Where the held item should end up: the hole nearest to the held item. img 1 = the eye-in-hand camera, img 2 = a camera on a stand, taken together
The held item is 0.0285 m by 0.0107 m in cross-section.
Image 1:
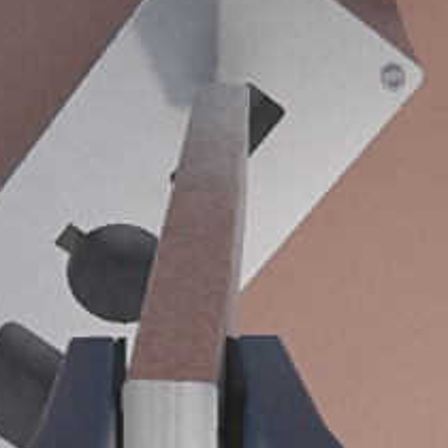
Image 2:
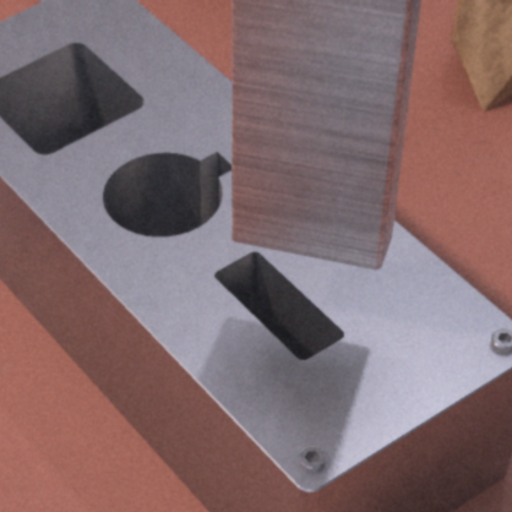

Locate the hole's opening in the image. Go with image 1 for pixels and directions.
[226, 145]

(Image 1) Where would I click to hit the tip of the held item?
[221, 151]

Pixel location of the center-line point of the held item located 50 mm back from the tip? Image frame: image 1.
[206, 252]

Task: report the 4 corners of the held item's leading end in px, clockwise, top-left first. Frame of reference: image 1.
[196, 82], [250, 84], [246, 217], [194, 215]

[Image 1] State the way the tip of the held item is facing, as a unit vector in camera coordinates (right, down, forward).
[0.05, -0.39, 0.92]

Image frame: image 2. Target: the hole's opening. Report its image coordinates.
[278, 304]

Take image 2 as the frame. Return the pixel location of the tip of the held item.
[311, 236]

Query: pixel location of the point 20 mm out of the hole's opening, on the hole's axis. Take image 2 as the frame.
[281, 232]

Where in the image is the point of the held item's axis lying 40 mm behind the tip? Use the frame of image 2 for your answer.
[322, 59]

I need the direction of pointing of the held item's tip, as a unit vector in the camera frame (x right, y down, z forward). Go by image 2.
[0.07, 0.60, 0.80]

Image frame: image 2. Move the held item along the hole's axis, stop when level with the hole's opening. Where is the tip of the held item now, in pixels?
[307, 308]

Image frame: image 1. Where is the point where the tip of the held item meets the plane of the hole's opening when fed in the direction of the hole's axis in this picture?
[224, 121]

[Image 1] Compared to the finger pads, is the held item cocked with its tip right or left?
right

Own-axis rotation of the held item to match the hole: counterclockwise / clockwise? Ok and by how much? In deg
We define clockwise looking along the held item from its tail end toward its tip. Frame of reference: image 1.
clockwise, 36°

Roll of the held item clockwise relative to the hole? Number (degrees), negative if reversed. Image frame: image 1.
-36

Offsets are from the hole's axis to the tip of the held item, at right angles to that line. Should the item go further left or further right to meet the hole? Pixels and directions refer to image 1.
right

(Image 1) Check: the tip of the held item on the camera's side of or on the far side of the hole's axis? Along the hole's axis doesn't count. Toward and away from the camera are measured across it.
camera's side

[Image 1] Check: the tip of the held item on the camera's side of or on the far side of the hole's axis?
camera's side

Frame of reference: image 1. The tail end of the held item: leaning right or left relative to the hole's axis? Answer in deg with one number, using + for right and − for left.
-1

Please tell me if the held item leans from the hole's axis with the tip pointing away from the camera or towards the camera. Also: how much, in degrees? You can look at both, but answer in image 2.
towards, 1°
